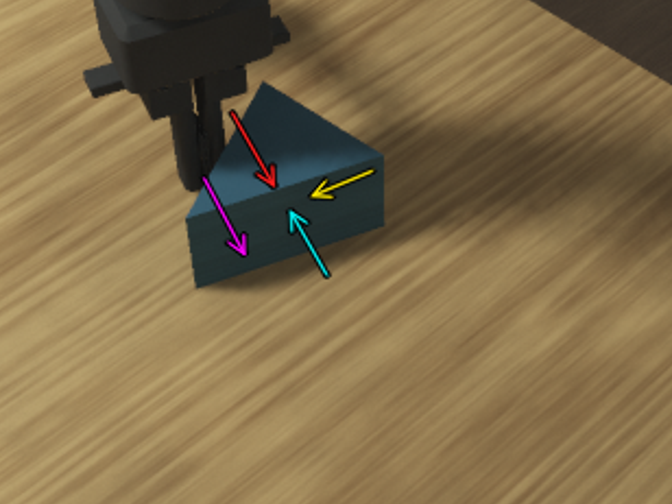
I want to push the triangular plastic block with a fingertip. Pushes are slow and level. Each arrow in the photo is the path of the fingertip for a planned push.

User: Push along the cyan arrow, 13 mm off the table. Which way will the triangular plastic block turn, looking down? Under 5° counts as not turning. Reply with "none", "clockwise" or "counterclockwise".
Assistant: none
